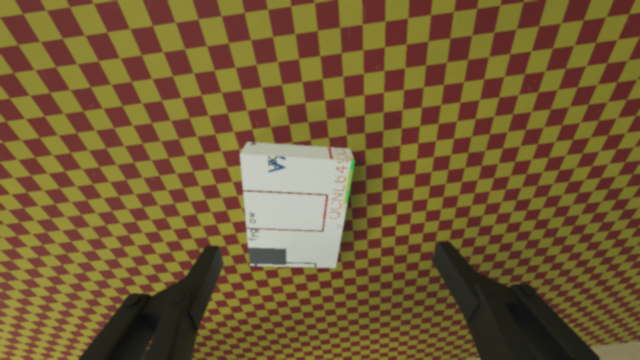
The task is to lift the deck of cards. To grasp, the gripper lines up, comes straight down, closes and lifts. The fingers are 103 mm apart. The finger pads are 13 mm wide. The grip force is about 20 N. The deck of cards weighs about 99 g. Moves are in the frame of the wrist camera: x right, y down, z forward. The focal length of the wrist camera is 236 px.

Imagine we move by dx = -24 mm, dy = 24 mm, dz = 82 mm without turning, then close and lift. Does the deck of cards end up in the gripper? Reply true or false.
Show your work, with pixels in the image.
Open fingertips: (234, 252) and (358, 250)
Their height above the table: 7 mm
Way in: clear.
The fingers overlap it by 12 mm from their tips.
Width at the pads: 67 mm
Once gripped, the pads press on it head-on.
Weight: about 99 g
Center of mass: (296, 211), 44 mm horizontally from the middle of where it's gripped
The pads can hold that.
Answer: true

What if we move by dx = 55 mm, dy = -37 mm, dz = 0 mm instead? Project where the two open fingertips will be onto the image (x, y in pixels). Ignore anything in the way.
(338, 176) and (546, 176)

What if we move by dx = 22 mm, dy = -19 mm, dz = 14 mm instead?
(273, 211) and (462, 209)

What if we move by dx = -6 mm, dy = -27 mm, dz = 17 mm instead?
(224, 195) and (410, 193)

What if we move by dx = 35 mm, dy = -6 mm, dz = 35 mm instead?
(302, 227) and (463, 225)

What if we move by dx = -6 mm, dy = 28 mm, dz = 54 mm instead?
(244, 270) and (389, 267)

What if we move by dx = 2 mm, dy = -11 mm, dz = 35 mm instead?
(248, 218) and (411, 217)
